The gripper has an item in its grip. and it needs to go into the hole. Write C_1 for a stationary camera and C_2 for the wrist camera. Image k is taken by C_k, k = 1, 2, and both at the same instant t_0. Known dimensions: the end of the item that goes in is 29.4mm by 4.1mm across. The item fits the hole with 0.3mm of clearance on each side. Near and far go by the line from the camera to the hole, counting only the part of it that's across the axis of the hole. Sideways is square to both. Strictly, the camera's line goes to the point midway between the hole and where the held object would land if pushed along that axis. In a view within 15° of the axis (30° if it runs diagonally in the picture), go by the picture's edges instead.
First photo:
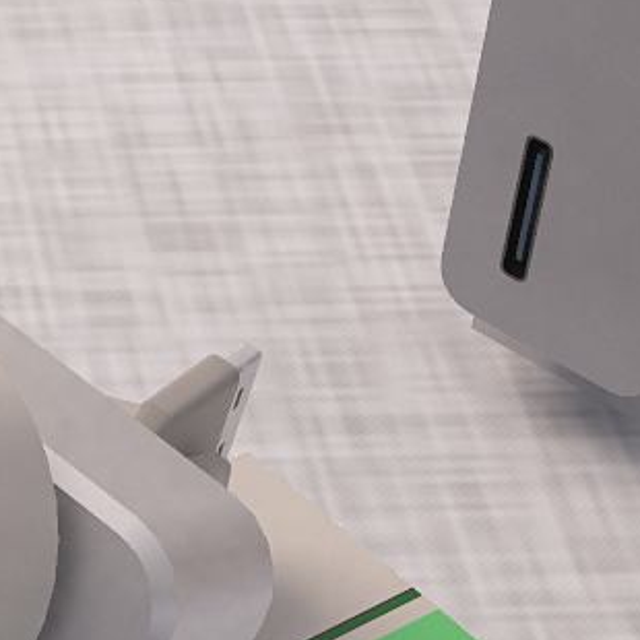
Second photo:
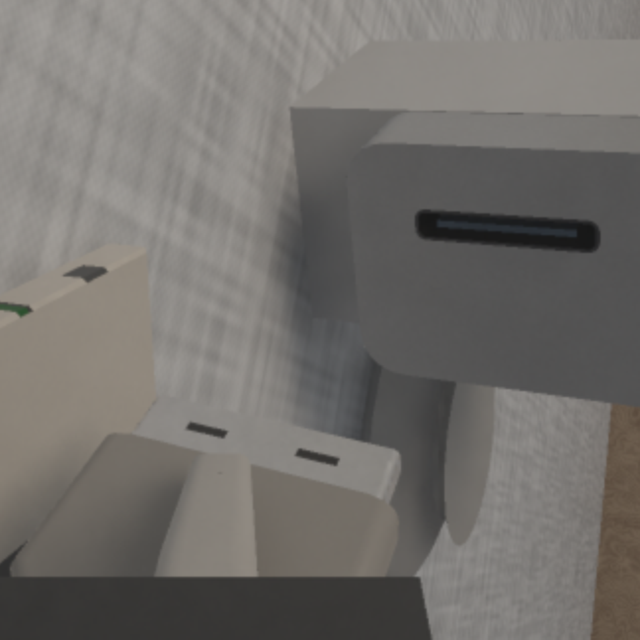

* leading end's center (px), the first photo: (233, 409)
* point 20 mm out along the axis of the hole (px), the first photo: (460, 254)

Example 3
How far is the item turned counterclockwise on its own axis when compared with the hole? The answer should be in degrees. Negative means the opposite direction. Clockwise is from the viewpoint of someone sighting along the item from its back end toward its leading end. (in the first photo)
-7

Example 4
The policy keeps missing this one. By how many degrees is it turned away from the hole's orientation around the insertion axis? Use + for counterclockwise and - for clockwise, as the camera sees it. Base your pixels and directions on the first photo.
-7°
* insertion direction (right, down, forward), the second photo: [0.41, -0.37, 0.83]
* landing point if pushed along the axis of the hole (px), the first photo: (484, 236)
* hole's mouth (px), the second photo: (504, 230)
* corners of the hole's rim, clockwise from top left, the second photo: (417, 212), (596, 224), (596, 250), (419, 236)
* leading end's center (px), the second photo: (274, 433)
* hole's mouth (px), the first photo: (526, 209)
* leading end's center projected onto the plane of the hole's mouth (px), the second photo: (443, 188)
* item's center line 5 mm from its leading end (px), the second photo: (258, 462)

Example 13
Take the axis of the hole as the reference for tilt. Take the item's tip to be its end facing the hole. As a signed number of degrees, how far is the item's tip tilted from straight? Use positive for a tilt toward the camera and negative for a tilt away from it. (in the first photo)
-4°

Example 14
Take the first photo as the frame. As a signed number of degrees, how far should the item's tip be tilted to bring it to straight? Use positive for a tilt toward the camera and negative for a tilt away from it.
+4°
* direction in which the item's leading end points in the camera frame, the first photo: [0.67, -0.40, 0.63]
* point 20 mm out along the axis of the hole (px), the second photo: (476, 284)
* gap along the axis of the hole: 72.8 mm

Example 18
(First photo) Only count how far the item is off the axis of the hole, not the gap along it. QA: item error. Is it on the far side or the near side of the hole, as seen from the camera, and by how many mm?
Far side, 12.5 mm

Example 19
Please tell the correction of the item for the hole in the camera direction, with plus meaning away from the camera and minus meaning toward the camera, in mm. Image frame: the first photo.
-12.5 mm
